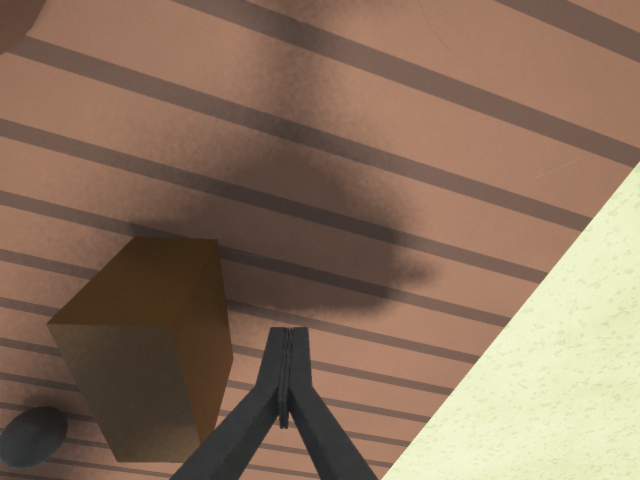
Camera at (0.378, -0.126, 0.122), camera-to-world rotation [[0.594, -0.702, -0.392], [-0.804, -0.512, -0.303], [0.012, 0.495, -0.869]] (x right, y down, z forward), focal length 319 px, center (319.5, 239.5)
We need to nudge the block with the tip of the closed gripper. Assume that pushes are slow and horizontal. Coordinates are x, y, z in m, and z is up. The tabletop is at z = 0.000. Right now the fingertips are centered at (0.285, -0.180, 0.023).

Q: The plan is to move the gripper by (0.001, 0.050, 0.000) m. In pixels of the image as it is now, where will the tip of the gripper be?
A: (182, 285)

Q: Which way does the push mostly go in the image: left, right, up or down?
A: left

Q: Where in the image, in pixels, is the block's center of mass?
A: (169, 347)

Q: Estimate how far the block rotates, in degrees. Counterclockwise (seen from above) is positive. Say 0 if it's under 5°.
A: 27

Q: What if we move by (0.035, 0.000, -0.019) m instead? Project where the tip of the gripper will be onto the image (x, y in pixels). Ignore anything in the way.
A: (336, 262)

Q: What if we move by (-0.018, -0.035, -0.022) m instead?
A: (327, 355)
